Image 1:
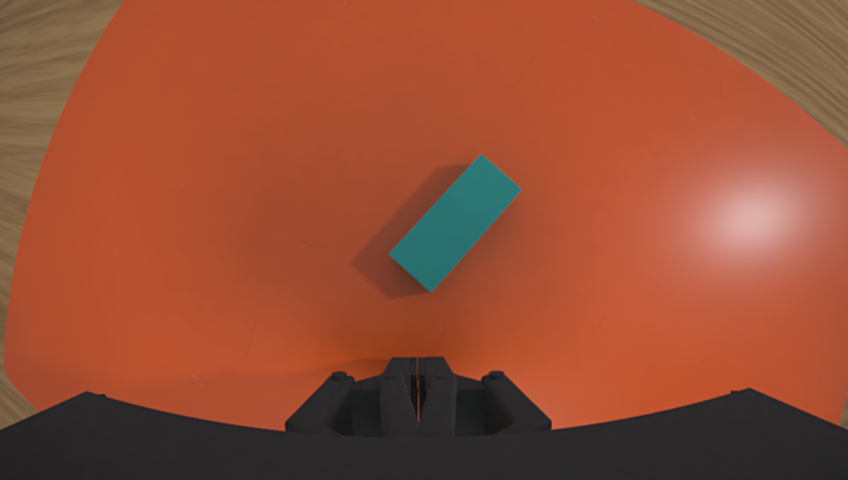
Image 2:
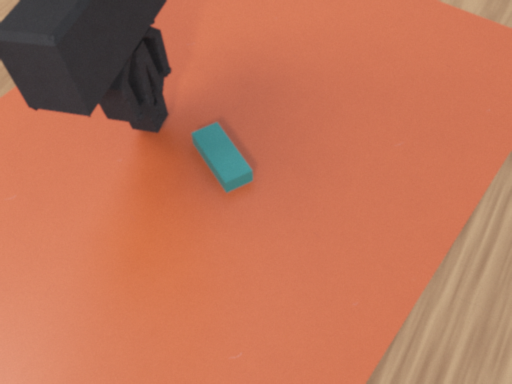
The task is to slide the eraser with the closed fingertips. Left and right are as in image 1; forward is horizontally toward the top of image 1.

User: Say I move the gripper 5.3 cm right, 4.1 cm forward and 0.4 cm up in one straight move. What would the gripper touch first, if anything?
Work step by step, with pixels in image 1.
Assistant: Path of the gripper's tip: [417, 383] to [563, 269]
Height above the table: 0.7 cm to 1.1 cm
Nothing is in the way.
Answer: Nothing

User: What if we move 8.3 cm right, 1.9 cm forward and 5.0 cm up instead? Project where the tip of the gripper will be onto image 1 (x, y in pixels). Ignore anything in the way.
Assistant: [710, 332]

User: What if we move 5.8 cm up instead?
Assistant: [418, 445]

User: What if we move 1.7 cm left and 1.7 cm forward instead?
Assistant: [369, 337]
